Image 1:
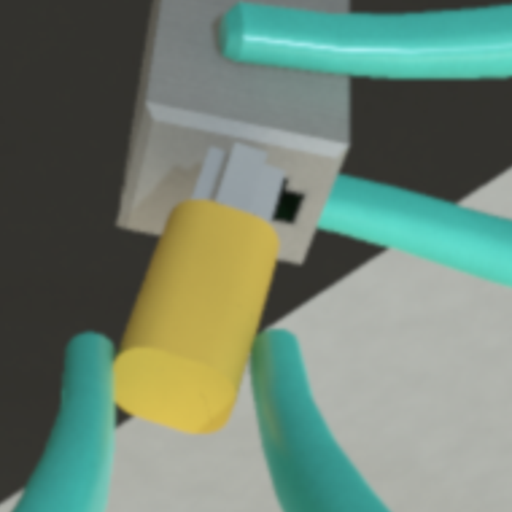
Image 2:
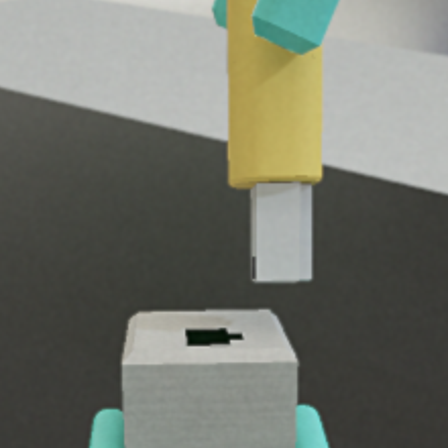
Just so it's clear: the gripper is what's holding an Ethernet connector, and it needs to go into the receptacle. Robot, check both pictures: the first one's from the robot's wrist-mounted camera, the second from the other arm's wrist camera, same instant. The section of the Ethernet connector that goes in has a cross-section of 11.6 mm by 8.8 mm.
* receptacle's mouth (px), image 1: (263, 201)
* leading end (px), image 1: (242, 174)
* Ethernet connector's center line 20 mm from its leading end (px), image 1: (213, 264)
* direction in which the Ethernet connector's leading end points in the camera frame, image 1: [0.26, -0.74, 0.63]
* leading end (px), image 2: (274, 281)
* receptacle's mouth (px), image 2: (207, 337)
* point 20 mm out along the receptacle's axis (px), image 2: (206, 206)
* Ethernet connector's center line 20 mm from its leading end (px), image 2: (274, 151)
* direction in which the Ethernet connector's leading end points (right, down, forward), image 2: [0.02, 0.98, 0.21]
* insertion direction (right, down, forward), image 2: [0.02, 0.93, 0.36]
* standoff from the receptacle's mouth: 7.6 mm
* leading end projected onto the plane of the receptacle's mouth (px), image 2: (273, 327)
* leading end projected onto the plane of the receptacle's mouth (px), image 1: (245, 141)

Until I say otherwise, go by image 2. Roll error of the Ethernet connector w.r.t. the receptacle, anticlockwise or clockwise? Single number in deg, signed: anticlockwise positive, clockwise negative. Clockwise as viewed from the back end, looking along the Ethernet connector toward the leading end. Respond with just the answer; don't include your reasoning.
0

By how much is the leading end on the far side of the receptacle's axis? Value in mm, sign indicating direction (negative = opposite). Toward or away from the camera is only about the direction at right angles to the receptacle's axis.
6.5

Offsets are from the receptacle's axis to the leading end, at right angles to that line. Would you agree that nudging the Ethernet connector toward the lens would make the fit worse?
No

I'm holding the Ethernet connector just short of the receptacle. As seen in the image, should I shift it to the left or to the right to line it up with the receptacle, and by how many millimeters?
To the left, 10.7 mm

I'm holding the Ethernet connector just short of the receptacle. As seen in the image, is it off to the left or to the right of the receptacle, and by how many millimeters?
To the right, 10.7 mm

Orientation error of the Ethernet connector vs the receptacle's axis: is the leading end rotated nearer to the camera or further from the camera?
nearer

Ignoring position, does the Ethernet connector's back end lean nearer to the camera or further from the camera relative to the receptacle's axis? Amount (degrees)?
9° further
